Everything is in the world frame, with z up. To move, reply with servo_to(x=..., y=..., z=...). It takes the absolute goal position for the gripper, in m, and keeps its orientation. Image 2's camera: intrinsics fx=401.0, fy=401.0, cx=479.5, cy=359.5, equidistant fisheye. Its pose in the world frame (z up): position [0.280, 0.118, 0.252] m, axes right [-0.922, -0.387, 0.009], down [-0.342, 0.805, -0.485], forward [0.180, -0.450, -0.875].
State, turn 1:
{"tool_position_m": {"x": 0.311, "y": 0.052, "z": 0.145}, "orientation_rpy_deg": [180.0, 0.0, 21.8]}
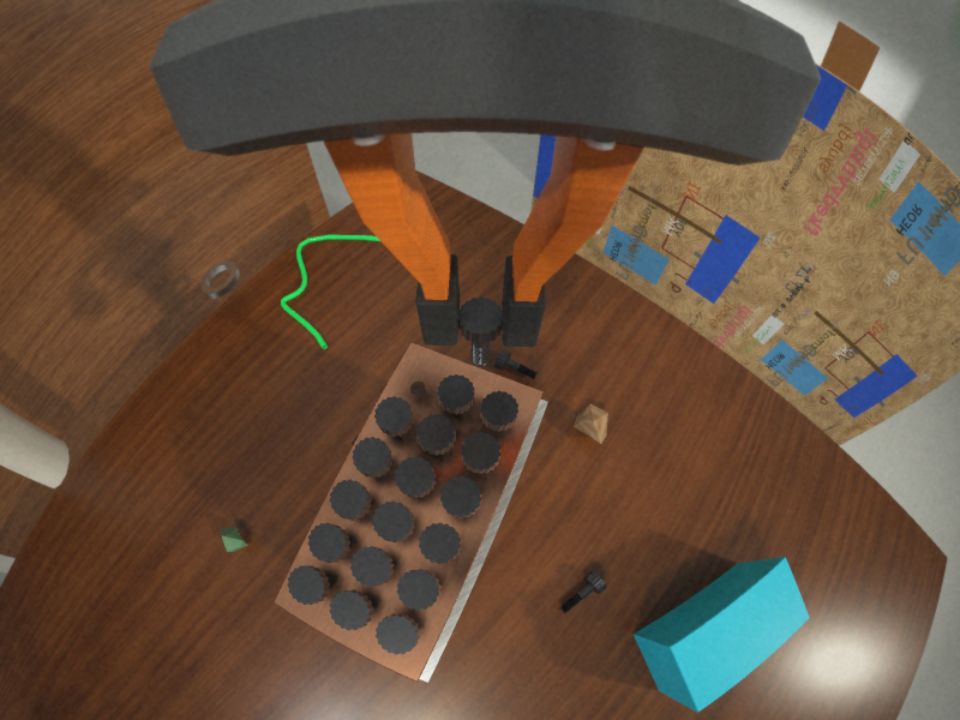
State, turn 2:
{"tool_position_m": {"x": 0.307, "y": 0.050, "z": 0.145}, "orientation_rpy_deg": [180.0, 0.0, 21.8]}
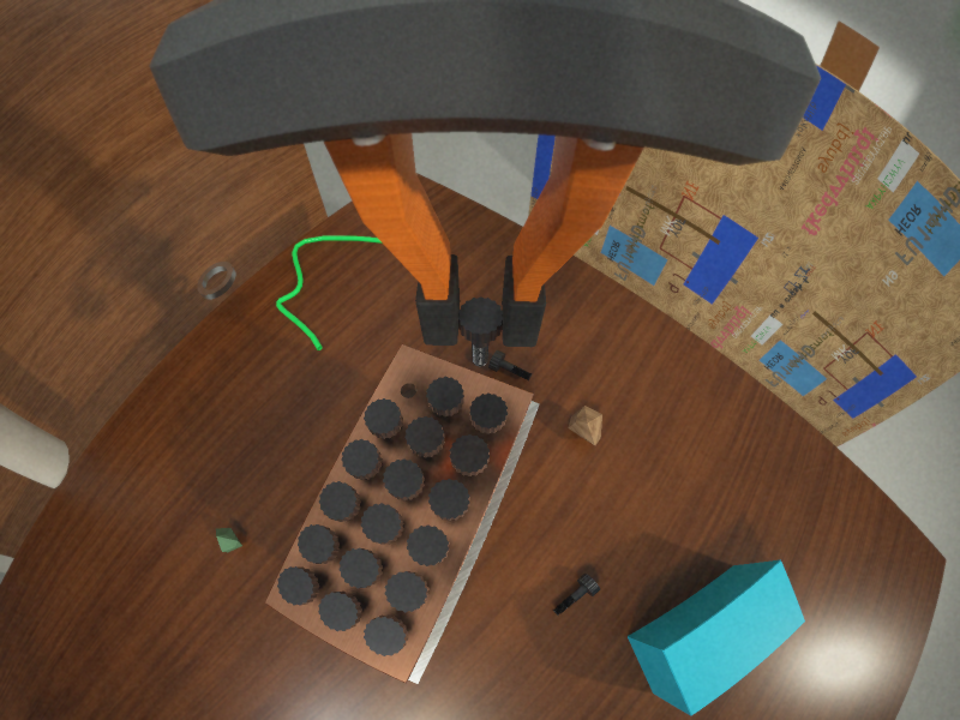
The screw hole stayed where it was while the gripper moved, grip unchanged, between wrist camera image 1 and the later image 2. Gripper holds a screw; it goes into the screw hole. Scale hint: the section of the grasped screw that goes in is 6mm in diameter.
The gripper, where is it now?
{"x": 0.307, "y": 0.050, "z": 0.145}

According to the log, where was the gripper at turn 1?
{"x": 0.311, "y": 0.052, "z": 0.145}
